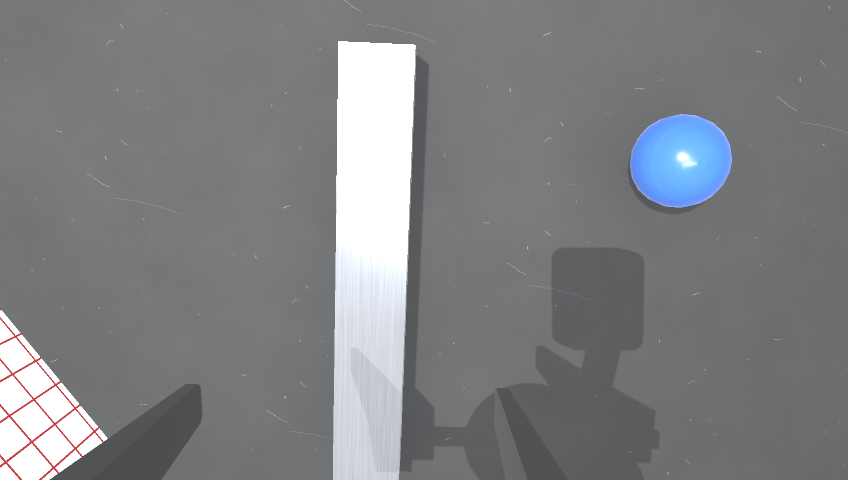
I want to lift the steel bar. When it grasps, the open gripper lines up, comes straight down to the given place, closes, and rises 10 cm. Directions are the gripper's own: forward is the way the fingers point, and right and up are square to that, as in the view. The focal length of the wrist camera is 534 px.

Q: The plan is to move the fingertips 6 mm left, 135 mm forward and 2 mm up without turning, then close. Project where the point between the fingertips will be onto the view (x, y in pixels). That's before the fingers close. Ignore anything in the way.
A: (374, 272)

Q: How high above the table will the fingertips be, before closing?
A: 7 mm

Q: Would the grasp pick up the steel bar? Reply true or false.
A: true

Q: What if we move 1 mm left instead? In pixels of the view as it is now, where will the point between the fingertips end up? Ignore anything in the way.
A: (345, 402)
